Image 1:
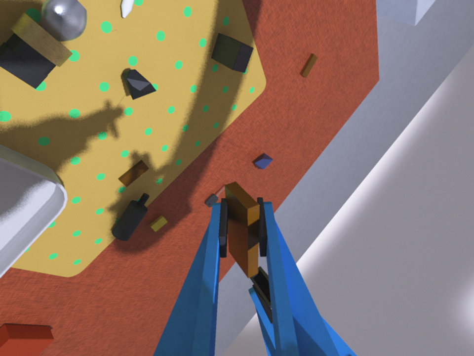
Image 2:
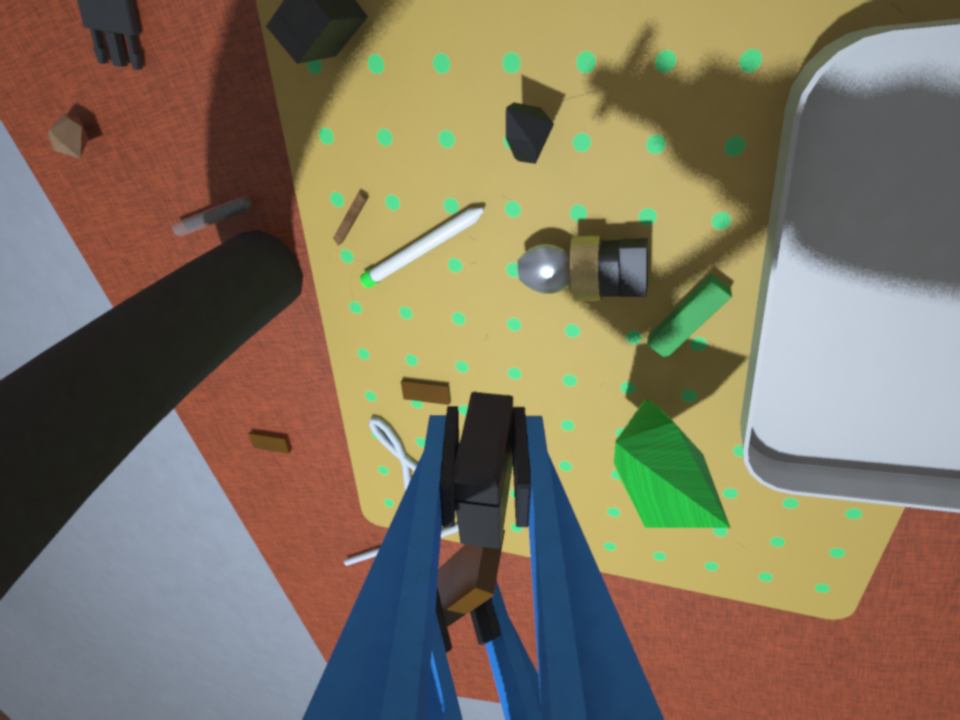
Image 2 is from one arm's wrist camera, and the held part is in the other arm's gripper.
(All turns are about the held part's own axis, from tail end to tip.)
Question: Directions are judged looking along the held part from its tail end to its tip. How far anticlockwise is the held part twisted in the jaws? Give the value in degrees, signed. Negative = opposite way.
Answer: 30
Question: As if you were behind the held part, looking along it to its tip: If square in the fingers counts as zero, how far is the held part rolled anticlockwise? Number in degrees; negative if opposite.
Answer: 30
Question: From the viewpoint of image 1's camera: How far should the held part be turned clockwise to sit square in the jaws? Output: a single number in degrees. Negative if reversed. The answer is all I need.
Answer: 30
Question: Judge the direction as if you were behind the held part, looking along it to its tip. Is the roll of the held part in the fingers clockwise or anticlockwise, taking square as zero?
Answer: anticlockwise
